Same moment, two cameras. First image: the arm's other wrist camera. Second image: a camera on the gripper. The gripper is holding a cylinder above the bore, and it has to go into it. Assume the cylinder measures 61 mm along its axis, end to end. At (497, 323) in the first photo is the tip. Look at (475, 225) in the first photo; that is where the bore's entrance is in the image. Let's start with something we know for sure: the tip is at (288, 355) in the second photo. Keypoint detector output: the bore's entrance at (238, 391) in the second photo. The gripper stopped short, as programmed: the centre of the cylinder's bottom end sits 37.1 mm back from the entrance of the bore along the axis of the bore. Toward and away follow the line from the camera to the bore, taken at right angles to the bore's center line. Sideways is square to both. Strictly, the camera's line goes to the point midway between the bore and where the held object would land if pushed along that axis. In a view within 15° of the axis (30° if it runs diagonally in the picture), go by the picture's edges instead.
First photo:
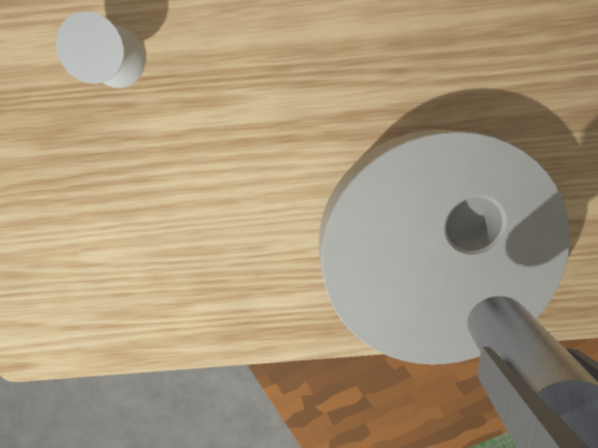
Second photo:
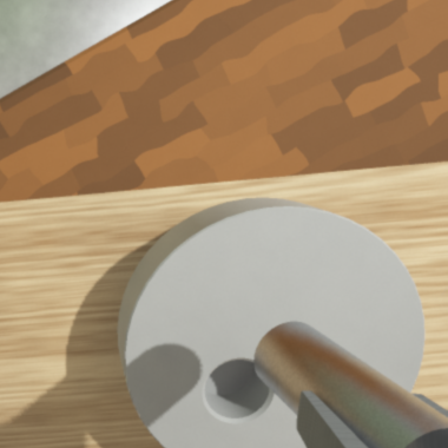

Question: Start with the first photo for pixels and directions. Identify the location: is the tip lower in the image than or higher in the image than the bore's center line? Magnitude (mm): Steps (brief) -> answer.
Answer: Tip at (497, 323), bore at (475, 225)
Gap along the axis ≈ 37.1 mm
Pushed straight in, it lands at (463, 288)
Its miss has a component of 57.0 px down in the image
Scale that way ≈ 1.98 px/mm
Offset = 57.0 / 1.98 = 28.8 mm
So: Lower, 28.8 mm
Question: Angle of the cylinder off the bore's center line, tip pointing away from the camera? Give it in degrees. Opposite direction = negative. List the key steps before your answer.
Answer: If it were straight, the cylinder would be seen about 38° from end-on
It's seen about 32° from end-on
Its back end leans 38 - 32 = 6° towards the camera, so its tip points away from the camera
So: 6
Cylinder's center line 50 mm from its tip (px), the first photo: (553, 395)
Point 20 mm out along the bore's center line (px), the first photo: (494, 236)
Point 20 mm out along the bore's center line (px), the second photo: (255, 417)
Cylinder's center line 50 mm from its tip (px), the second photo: (400, 447)
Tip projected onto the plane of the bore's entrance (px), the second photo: (249, 316)
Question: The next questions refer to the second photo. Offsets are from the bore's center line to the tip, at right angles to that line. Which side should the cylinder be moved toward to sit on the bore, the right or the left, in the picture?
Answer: left
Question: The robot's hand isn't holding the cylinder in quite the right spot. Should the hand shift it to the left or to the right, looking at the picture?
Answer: It should shift it to the left.
